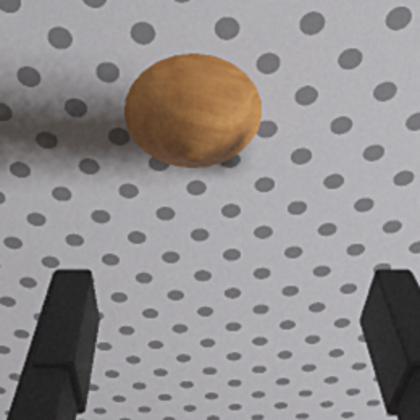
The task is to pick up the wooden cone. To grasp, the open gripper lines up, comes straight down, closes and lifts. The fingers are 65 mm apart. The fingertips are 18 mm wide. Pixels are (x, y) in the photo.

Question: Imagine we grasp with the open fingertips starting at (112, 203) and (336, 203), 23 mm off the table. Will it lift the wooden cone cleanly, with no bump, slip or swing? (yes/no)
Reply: no
